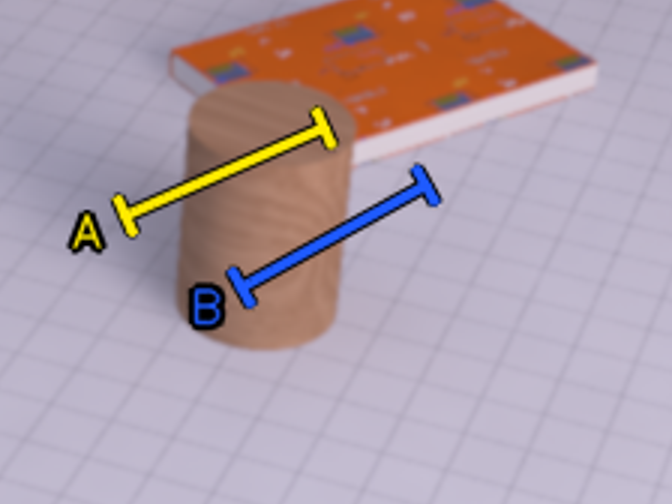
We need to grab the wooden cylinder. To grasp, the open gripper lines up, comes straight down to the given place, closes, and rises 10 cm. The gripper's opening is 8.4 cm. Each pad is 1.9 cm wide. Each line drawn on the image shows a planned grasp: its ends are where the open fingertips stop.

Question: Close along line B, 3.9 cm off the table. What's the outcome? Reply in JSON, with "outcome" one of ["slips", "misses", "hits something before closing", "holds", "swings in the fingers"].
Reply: {"outcome": "slips"}
